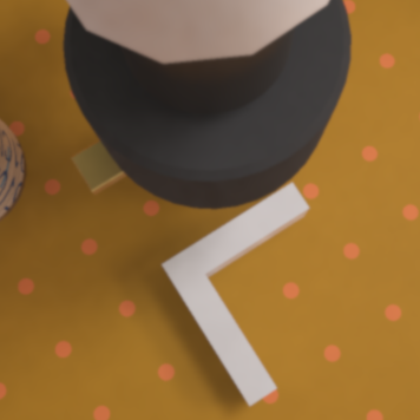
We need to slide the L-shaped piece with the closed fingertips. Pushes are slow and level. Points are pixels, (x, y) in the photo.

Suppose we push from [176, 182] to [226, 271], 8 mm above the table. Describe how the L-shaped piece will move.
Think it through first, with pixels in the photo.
In the photo, it goes mostly down.
The center of mass is at [231, 284].
The push's line passes through the center of mass.
Pushing down, through the center of mass, slides it with almost no turn.
Answer: It slides along with almost no turn.
